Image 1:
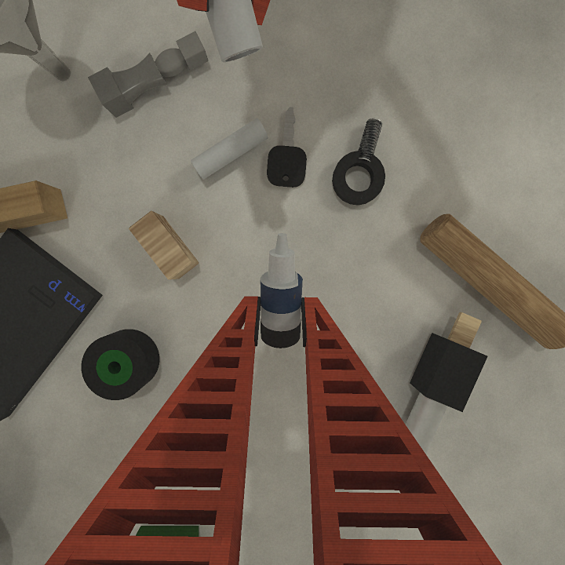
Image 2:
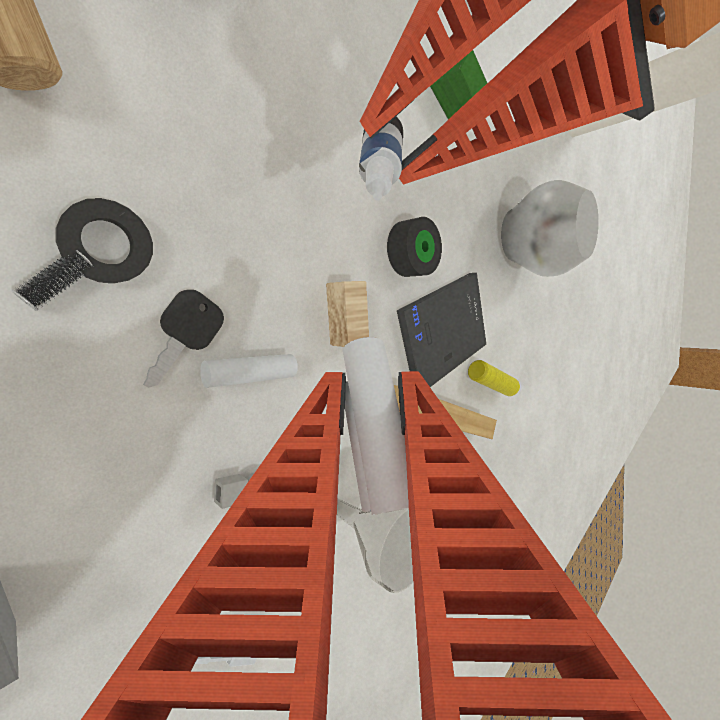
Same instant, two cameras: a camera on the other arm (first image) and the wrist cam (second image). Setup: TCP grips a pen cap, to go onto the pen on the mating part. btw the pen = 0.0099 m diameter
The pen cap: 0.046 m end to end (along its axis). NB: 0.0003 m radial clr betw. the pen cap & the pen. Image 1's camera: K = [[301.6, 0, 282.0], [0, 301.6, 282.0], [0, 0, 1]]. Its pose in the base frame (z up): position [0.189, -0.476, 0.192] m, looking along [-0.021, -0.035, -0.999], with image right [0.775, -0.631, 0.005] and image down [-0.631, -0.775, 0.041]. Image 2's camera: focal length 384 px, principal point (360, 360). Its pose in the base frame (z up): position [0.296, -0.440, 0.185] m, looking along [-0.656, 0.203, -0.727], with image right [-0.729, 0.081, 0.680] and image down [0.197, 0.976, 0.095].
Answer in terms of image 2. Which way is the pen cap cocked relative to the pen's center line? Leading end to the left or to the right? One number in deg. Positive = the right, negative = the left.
-15

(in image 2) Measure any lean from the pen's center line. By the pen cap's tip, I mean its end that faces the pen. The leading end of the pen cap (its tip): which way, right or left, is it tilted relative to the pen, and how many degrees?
Left, 15°

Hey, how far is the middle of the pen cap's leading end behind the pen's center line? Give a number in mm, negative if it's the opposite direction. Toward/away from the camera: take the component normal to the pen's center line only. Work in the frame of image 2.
16.4

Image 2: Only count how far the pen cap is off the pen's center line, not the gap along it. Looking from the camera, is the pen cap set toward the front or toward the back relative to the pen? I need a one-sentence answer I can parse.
It is set toward the back.

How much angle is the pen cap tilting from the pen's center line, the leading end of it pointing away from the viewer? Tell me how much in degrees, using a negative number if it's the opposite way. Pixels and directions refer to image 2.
-10

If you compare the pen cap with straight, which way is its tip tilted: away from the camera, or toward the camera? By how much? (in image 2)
Toward the camera, 10 degrees
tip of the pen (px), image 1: (282, 234)
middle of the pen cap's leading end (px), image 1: (242, 55)
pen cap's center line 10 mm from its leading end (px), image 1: (229, 11)
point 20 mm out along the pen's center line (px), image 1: (283, 171)
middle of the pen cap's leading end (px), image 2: (363, 346)
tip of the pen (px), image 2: (377, 196)
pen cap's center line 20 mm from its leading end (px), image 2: (376, 410)
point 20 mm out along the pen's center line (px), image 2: (373, 235)
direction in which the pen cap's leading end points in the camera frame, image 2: [-0.18, -0.90, 0.39]
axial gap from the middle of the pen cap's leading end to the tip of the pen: 50.4 mm
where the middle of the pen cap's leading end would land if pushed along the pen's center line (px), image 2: (373, 236)
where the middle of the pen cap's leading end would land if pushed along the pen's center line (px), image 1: (248, 224)

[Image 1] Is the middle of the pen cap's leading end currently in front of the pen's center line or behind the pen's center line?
behind

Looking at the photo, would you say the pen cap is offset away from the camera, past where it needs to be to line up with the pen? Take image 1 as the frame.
Yes
